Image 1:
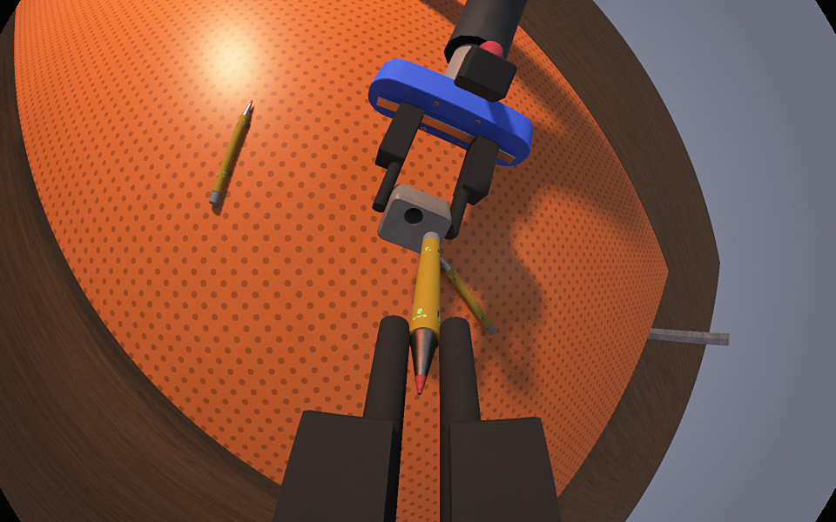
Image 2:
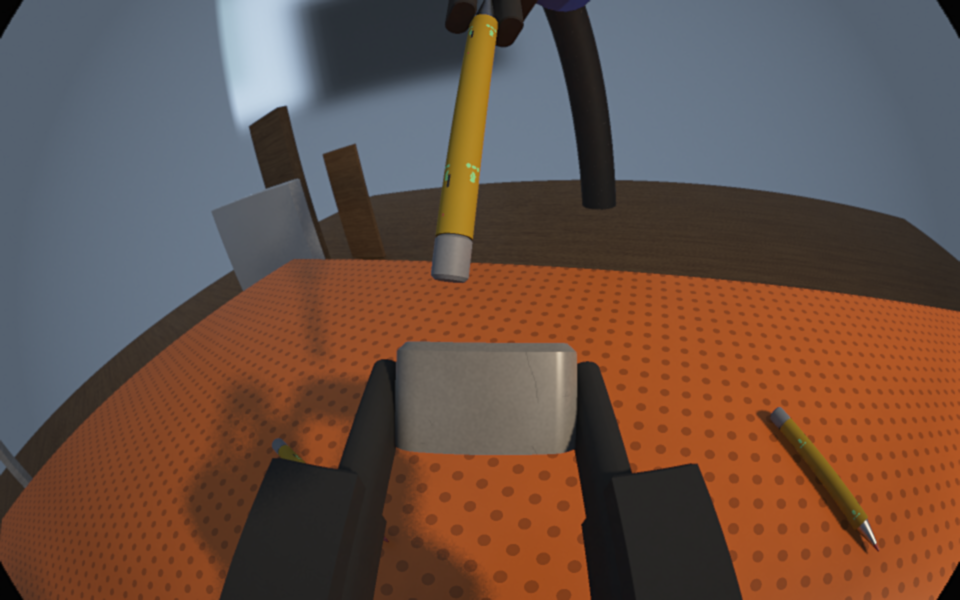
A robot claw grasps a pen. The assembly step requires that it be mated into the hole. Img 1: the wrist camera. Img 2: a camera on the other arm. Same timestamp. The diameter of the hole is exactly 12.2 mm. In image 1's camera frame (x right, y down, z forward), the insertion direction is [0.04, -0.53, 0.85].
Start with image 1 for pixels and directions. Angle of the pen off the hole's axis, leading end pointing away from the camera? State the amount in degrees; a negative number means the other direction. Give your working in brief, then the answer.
Leading end at [431, 239]
50 mm back along its center line: [428, 275]
If it were straight, that would be at [431, 290]
The difference has a component of 14.2 px closer to the camera
At about 1.79 px/mm, that's 14.2 / 1.79 = 7.9 mm
Its rear end leans asin(7.9 / 50) = 9° that way, so its leading end points farther from the camera
So: 9

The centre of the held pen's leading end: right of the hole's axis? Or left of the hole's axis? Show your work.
Leading end at [431, 239], hole at [413, 216]
Gap along the axis ≈ 16.9 mm
Pushed straight in, it lands at [431, 227]
Its miss has a component of 18.3 px right
Scale that way ≈ 1.56 px/mm
Offset = 18.3 / 1.56 = 11.7 mm
So: Right

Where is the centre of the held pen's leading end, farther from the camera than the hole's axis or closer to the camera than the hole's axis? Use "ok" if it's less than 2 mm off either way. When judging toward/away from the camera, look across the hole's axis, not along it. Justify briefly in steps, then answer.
Image 1: leading end at [431, 239], hole at [413, 216]
Image 2: leading end at [449, 280], hole at [499, 345]
Let g be the gap along the axis, d the offset away from image 1's camera, and s the offset to the right in image 1
s ≈ 11.8 mm
In image 1 it looks 12.1 mm out along the axis: 0.4 g + 0.91 d - 0.07 s = 12.1
In image 2 it looks 16.8 mm out along the axis: 1.0 g - 0.06 d + 0.03 s = 16.8
Solving: g = 16.9 mm, d = 6.8 mm
So: Farther

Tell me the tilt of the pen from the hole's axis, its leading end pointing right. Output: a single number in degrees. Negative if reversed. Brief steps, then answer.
Leading end at [431, 239]
50 mm back along its center line: [428, 275]
If it were straight, that would be at [431, 290]
The difference has a component of 3.9 px left
At about 2.23 px/mm, that's 3.9 / 2.23 = 1.7 mm
Its rear end leans asin(1.7 / 50) = 2° that way, so its leading end points right
So: 2
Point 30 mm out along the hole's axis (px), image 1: [410, 238]
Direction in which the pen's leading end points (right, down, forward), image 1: [0.06, -0.39, 0.92]
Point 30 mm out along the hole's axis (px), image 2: [499, 232]
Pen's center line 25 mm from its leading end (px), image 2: [459, 192]
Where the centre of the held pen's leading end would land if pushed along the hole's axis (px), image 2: [447, 344]
